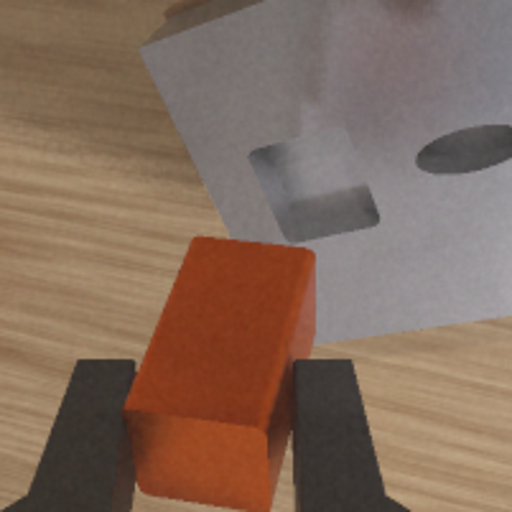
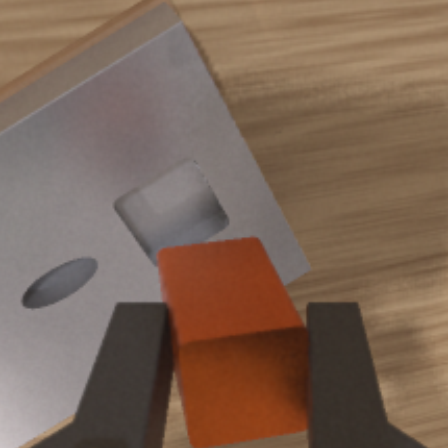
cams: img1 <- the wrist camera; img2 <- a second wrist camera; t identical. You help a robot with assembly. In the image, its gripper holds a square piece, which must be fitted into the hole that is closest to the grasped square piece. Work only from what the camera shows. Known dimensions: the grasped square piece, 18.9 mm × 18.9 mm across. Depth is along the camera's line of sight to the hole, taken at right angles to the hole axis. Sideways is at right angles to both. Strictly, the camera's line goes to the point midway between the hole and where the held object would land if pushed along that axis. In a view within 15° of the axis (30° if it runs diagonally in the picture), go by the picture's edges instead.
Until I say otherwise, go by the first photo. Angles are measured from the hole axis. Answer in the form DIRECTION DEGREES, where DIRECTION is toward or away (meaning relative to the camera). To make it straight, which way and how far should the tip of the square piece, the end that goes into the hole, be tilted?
away 3
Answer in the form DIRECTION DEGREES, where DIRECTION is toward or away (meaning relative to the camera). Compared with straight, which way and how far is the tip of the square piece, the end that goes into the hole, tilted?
toward 3
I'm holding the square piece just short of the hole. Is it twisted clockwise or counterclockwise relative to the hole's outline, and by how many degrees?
Clockwise, 24 degrees.
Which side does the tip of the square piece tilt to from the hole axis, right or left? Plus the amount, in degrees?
left, 9 degrees
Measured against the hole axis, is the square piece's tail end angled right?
yes
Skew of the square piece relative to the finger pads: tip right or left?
right
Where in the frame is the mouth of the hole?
(314, 188)
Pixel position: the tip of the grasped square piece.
(255, 289)
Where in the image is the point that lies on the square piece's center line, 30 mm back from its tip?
(205, 441)
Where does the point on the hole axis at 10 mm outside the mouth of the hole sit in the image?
(297, 217)
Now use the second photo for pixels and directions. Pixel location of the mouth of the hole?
(173, 214)
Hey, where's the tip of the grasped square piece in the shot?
(213, 290)
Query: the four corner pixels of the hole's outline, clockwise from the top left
(109, 203), (190, 153), (232, 224), (157, 270)
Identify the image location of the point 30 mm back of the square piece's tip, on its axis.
(243, 375)
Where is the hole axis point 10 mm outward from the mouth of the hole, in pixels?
(185, 235)
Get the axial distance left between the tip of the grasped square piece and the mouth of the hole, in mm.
31.4 mm
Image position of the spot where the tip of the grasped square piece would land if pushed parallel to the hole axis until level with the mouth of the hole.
(172, 214)
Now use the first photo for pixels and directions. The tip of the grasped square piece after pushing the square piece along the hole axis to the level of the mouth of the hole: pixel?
(314, 188)
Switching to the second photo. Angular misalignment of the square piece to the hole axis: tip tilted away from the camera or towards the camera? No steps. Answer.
away
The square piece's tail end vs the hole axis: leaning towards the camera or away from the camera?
towards
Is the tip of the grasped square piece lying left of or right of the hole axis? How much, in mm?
left, 0.1 mm
